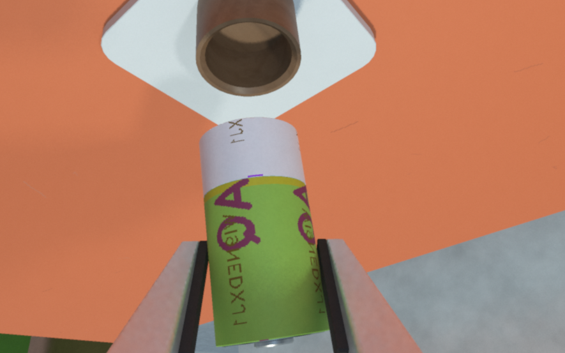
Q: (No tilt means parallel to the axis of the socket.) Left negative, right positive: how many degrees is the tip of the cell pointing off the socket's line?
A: -4°

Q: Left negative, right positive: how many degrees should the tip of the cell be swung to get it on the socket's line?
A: 4°

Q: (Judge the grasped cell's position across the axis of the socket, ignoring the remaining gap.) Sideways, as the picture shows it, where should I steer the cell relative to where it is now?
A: Further right

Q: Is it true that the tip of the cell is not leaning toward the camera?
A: No

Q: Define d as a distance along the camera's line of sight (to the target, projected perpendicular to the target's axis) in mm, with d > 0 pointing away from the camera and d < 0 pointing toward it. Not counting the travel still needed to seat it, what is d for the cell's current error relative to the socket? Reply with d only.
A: -1.7
